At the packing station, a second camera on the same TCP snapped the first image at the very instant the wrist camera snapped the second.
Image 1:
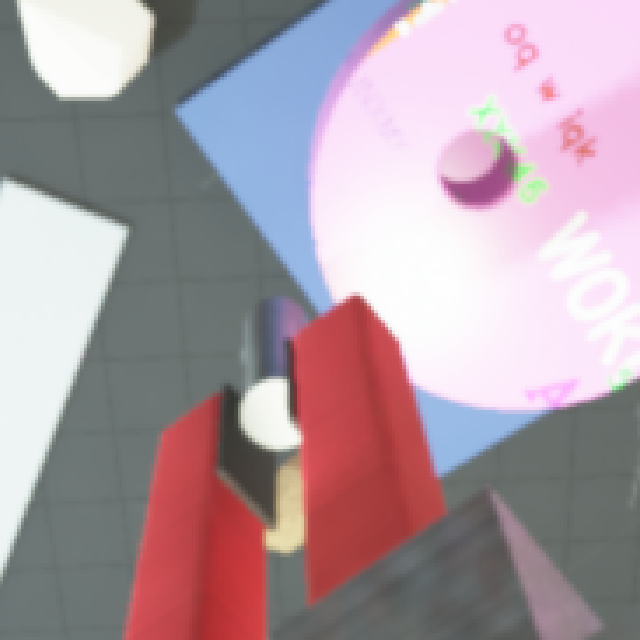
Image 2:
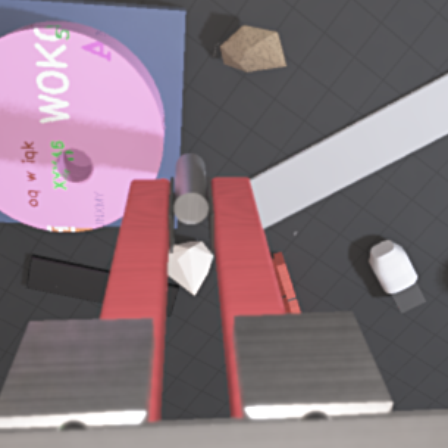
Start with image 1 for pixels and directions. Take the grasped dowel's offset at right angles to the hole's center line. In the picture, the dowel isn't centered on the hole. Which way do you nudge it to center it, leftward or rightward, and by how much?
Rightward, 40 mm
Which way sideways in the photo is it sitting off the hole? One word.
left
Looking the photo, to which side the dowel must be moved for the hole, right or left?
Right
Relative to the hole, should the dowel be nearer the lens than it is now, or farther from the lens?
Nearer
